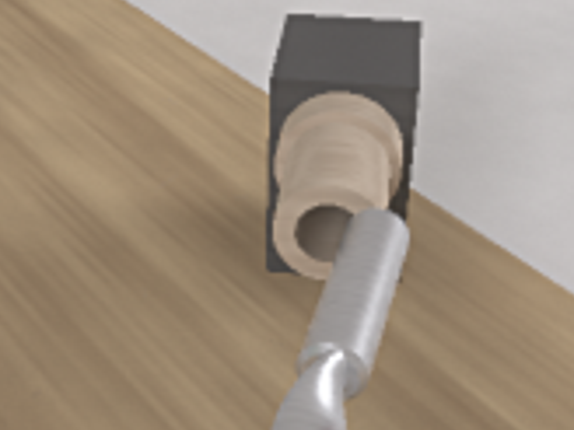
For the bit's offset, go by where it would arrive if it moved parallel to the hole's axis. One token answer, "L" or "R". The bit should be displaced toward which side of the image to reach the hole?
L
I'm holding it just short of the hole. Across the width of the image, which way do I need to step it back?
To the left.
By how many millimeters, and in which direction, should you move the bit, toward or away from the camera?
2.8 mm away from the camera
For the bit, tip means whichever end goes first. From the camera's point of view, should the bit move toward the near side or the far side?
Toward the far side.
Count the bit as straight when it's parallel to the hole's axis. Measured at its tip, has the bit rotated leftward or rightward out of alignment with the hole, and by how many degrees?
Rightward, 8°
